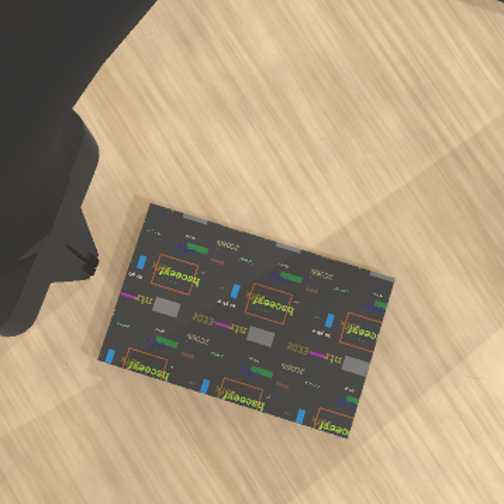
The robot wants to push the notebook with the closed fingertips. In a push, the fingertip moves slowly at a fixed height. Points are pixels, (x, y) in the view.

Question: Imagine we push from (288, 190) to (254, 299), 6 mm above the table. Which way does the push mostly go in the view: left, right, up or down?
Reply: down

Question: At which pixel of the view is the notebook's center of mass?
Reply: (247, 319)

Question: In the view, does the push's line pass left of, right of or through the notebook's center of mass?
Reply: Through it

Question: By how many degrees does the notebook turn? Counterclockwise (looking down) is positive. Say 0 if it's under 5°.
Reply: 0
